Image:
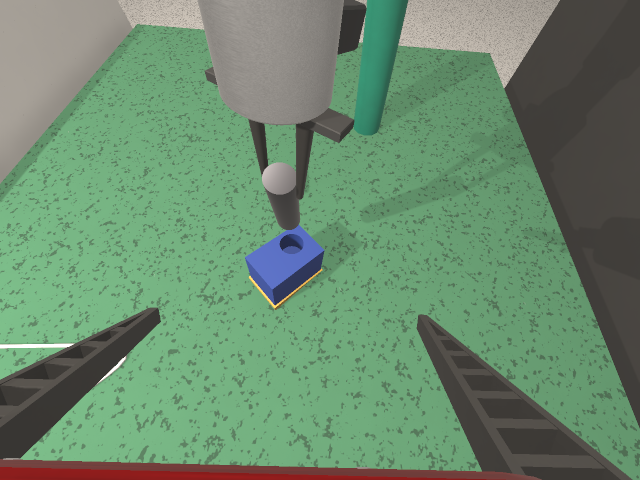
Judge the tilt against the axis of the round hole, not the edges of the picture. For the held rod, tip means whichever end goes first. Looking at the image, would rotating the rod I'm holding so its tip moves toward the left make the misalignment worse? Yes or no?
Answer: No

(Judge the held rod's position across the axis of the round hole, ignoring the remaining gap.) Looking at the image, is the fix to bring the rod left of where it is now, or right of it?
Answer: The fix is to bring it right.

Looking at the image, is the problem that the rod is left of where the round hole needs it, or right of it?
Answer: It's left of it.

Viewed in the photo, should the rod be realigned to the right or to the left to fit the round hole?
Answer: Right

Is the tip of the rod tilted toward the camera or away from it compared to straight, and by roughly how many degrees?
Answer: Away from the camera, 20°

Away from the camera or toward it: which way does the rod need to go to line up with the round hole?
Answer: toward
